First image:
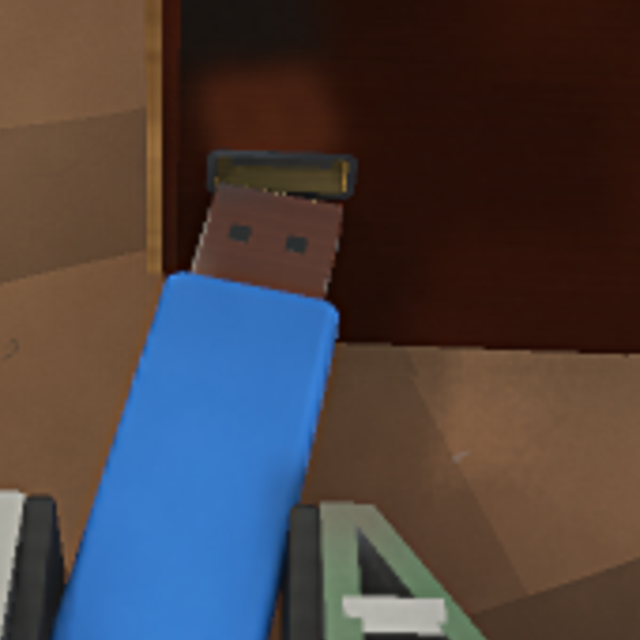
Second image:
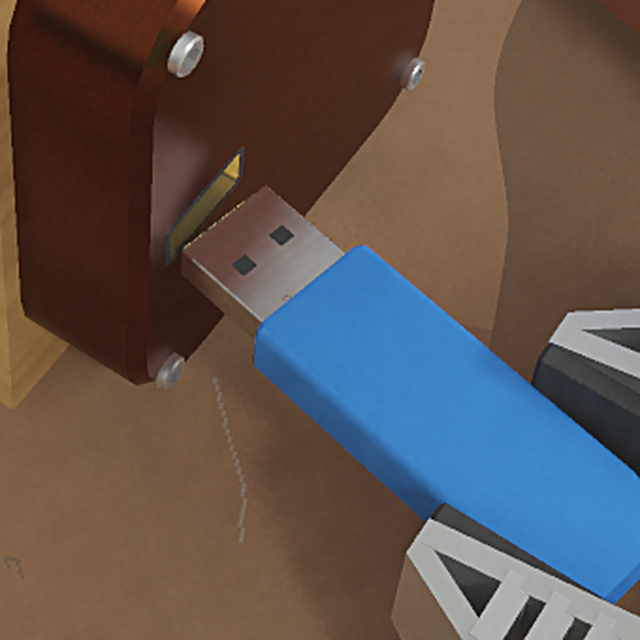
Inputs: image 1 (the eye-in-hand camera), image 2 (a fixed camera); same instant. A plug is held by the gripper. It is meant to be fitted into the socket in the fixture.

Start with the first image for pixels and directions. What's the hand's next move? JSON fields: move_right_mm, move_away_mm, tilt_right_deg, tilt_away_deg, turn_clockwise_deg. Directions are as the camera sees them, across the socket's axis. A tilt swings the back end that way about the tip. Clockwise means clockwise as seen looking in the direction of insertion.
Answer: {"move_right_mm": 0.1, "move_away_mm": -2.1, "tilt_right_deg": 12, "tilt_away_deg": 1, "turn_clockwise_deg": 1}
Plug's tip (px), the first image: (279, 207)
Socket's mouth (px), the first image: (281, 174)
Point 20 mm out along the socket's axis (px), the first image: (281, 352)
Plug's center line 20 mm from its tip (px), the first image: (231, 382)
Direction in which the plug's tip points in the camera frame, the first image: [0.24, -0.74, 0.62]
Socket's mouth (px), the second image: (204, 205)
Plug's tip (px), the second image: (222, 228)
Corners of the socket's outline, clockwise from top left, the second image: (239, 151), (237, 180), (169, 260), (170, 232)
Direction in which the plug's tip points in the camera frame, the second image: [-0.68, -0.58, 0.45]
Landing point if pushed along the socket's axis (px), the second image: (204, 217)
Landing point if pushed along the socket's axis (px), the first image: (279, 188)
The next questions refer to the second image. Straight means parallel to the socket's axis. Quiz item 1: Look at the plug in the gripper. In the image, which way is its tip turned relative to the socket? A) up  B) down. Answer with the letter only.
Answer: A
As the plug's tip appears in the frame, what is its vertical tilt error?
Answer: Tip tilted up
